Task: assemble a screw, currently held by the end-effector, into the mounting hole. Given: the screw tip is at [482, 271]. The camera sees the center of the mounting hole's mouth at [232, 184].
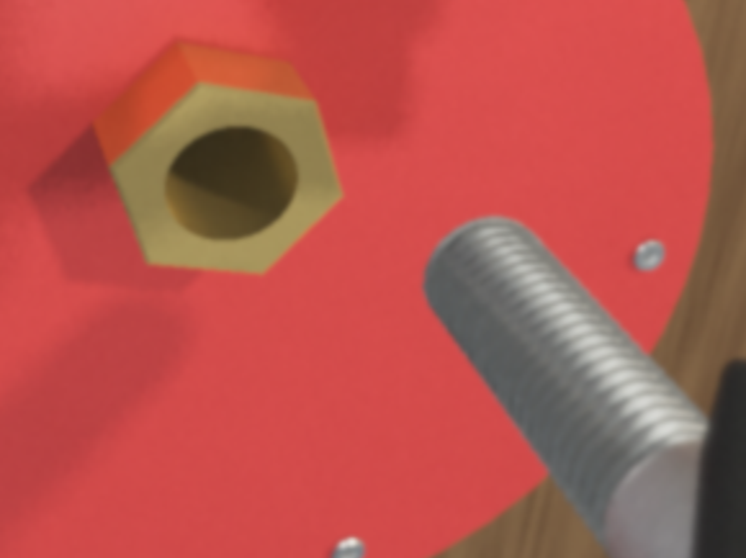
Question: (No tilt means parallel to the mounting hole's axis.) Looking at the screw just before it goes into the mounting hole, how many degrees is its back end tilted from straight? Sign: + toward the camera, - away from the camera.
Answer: +3°
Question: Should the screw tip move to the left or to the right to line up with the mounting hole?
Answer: left
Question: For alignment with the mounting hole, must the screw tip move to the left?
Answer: yes
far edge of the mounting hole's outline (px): [263, 230]
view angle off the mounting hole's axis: 30°
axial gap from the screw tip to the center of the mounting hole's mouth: 2.87 cm
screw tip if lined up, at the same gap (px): [307, 329]
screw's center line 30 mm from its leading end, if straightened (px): [618, 459]
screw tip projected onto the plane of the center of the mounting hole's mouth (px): [387, 140]
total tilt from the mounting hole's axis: 4°
